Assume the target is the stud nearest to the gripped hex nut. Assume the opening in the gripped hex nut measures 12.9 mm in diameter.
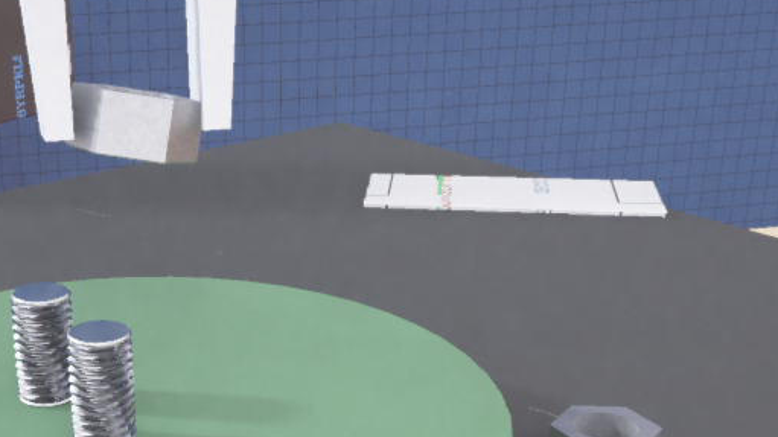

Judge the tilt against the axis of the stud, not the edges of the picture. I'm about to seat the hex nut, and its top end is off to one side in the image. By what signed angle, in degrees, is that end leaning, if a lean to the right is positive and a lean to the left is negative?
11°
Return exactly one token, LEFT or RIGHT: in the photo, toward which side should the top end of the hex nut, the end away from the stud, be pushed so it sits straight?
LEFT
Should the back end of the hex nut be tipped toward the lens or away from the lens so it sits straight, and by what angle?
Toward the lens, 9°
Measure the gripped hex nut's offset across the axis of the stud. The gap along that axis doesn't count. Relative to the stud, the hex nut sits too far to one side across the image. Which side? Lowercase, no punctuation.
right
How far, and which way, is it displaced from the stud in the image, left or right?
6.9 mm right
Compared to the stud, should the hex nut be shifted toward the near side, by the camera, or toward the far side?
Toward the far side, 3.9 mm.
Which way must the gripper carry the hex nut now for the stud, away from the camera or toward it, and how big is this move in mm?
Away from the camera, 3.9 mm.
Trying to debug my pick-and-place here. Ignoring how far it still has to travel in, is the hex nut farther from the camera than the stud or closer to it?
Closer
